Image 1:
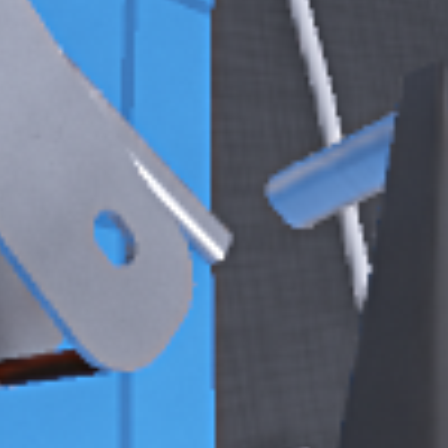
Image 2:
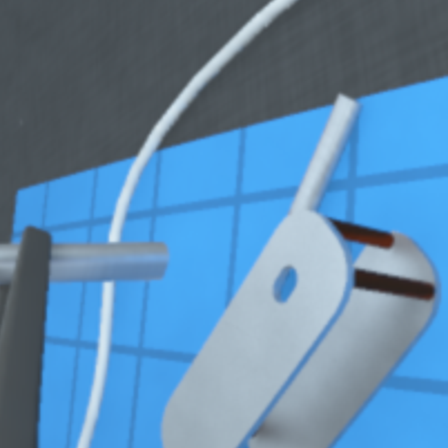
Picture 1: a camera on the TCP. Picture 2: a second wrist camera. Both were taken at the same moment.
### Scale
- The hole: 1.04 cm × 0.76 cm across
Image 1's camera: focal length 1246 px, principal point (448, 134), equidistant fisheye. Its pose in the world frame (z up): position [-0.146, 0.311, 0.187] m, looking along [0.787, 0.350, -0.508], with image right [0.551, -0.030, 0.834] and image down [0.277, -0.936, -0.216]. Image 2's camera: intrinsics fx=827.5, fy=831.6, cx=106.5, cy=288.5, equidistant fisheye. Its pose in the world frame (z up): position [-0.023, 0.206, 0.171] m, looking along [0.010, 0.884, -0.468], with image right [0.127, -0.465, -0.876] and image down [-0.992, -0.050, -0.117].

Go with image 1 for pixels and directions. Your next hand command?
Swing the held item's back end 9.2 degrees down in the image and 5.6 degrees away from the camera, pivoting on its tip. Move the held item 0.9 mm up in the image. Then guide it straight in.
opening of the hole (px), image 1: (115, 238)
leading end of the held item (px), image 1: (289, 201)
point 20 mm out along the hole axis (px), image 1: (200, 217)
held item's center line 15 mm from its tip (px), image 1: (359, 166)
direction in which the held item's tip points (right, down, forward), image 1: [-0.73, 0.36, 0.58]
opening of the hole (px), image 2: (284, 284)
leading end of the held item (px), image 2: (161, 261)
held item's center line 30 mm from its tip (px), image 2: (33, 263)
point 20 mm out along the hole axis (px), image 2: (221, 274)
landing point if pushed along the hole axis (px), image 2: (286, 281)
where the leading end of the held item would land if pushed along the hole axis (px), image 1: (118, 243)
